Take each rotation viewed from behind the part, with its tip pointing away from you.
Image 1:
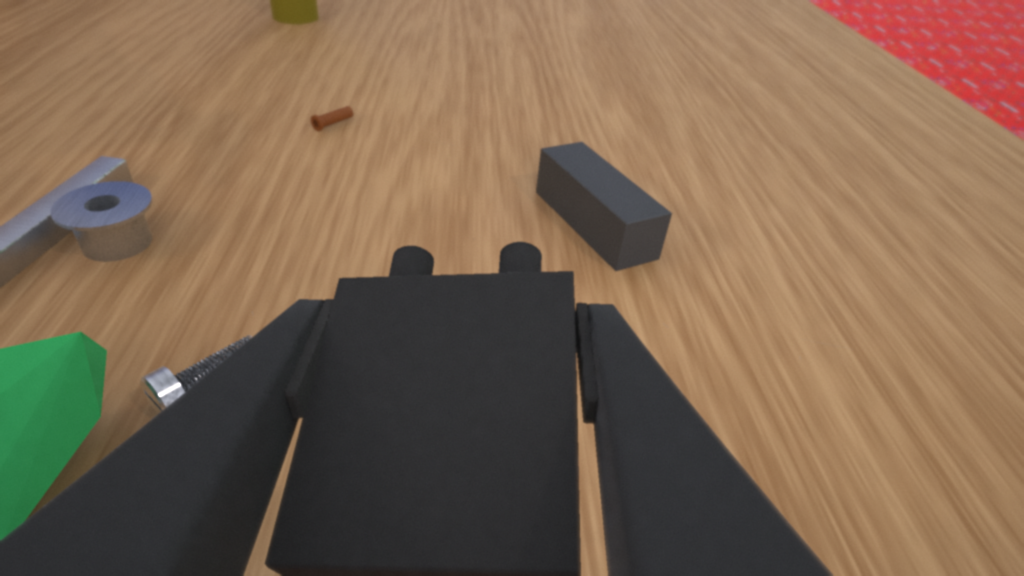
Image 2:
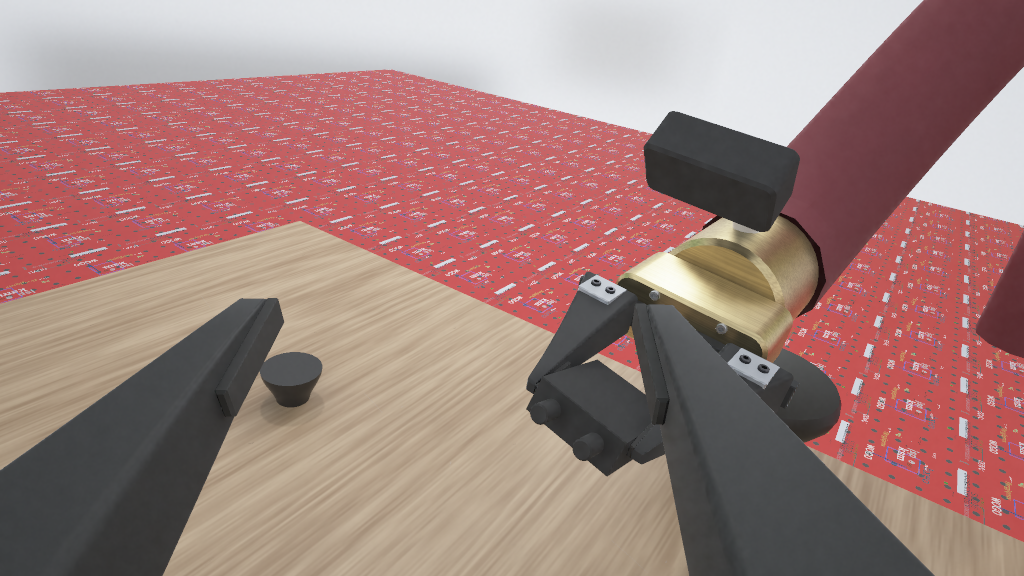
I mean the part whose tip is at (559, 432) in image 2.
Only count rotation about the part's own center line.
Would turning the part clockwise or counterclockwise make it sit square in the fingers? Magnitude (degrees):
5.7 degrees clockwise
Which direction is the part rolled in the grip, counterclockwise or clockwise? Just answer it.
Counterclockwise
